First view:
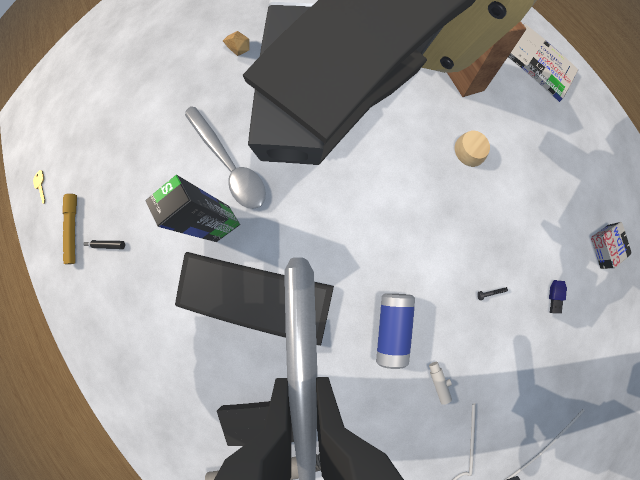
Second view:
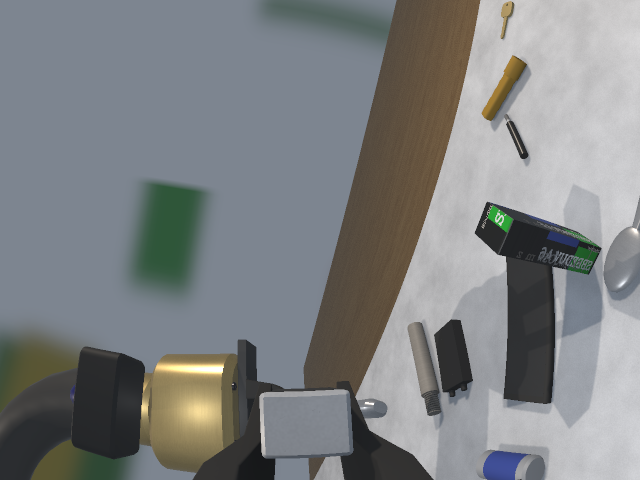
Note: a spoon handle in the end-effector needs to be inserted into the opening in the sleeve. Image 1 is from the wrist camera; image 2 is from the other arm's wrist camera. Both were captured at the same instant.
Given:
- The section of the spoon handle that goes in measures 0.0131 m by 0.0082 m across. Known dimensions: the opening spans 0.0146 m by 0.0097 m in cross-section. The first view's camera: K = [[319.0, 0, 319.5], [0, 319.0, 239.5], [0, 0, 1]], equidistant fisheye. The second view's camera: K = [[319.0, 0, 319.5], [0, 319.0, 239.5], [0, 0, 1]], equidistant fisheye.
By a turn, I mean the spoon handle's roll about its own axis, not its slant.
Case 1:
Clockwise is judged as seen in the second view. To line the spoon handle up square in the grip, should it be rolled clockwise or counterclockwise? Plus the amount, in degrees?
22° counterclockwise
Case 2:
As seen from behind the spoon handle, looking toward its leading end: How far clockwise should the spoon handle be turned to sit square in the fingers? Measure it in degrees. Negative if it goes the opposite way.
+22
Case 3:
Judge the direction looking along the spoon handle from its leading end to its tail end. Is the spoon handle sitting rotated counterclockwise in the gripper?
no
